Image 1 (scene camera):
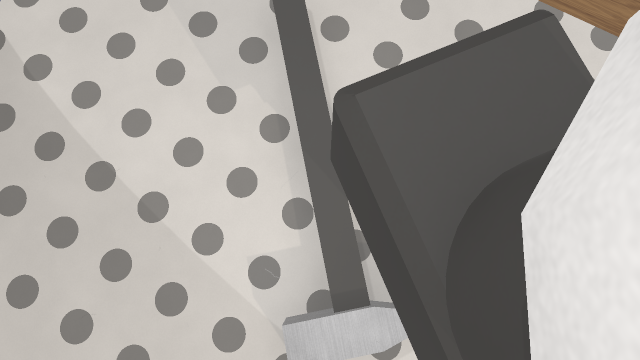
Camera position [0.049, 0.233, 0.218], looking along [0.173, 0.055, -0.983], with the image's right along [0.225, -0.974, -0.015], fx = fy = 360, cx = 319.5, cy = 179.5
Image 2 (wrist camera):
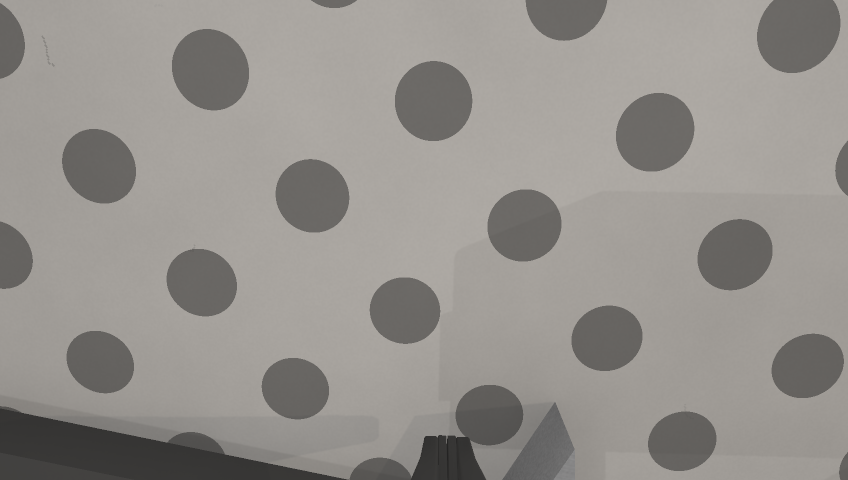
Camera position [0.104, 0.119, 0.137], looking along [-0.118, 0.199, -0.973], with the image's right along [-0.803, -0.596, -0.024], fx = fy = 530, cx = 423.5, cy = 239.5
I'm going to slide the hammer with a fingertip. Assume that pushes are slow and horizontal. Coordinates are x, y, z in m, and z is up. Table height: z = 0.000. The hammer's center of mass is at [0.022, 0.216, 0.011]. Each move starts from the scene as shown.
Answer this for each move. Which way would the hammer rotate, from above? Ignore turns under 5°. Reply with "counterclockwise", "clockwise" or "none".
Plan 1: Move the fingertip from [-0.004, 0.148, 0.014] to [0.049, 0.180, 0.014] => counterclockwise
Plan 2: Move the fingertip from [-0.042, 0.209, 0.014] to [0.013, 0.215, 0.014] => none
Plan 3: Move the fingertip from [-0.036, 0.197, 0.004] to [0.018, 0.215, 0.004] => none
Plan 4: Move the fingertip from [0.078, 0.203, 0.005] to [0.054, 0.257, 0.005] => counterclockwise
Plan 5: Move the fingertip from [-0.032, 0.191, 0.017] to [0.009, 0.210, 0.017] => none
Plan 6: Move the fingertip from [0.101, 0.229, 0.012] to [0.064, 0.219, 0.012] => none
